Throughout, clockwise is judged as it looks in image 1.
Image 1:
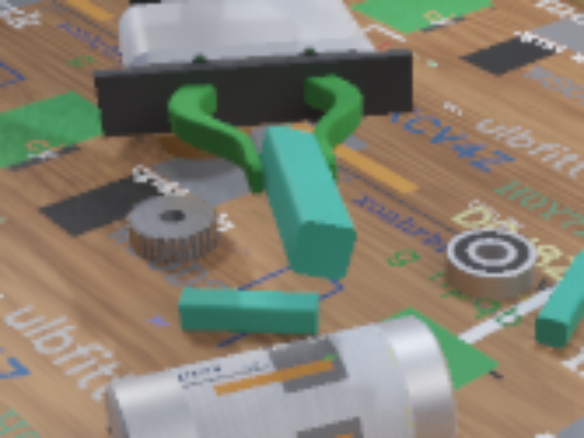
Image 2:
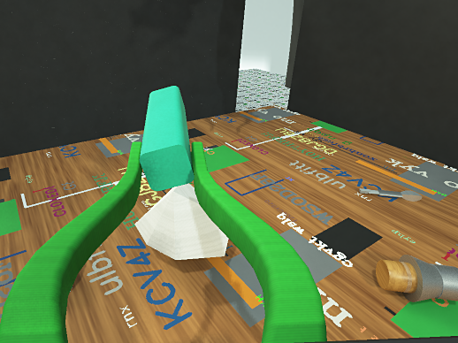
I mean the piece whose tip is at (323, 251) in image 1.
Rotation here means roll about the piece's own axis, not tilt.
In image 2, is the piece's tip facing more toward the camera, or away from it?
away
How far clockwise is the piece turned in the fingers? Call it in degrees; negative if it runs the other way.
17
